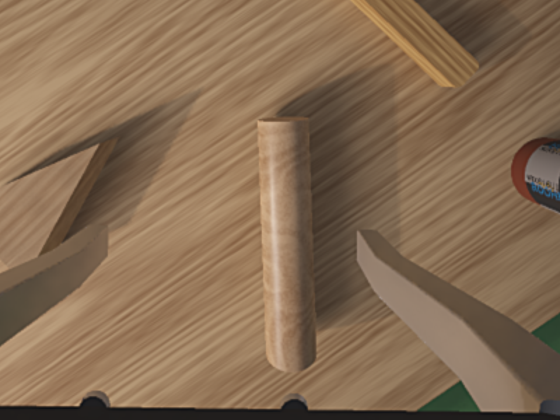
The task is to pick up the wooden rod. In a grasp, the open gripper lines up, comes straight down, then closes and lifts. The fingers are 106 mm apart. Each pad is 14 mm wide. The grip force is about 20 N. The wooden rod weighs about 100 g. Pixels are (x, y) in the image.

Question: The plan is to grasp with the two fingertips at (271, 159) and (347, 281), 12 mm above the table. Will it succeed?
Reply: No
